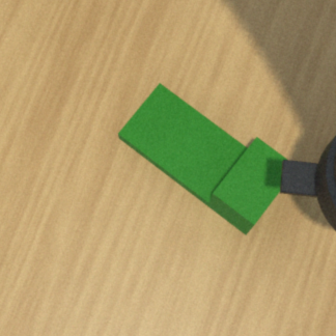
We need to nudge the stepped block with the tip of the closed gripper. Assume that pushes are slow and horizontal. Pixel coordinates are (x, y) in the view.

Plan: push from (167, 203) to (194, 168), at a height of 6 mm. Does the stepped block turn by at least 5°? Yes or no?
Yes
